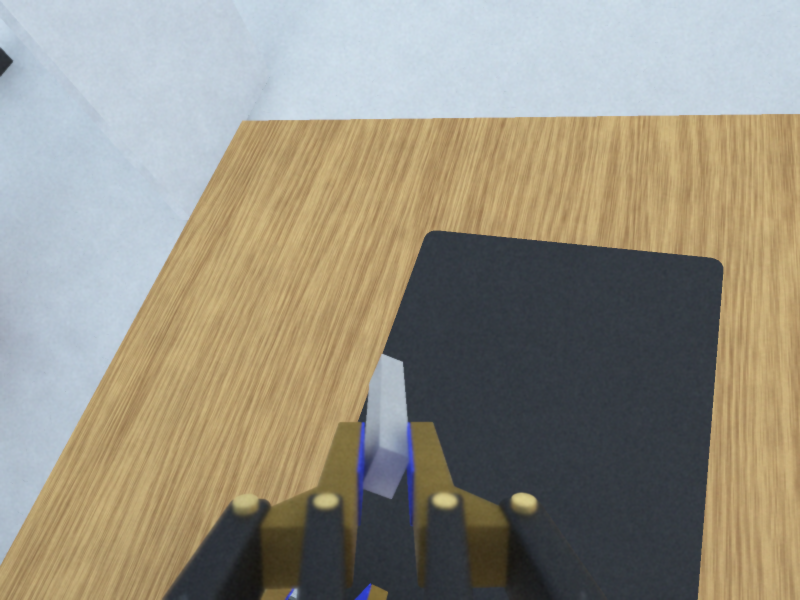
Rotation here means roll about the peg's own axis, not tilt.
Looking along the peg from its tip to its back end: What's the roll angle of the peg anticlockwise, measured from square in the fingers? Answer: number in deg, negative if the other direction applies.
22

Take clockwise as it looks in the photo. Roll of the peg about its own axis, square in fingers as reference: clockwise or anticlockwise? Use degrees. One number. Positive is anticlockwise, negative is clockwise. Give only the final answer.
-22

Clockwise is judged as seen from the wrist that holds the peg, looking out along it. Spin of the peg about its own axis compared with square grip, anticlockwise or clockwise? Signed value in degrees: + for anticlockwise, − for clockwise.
-22
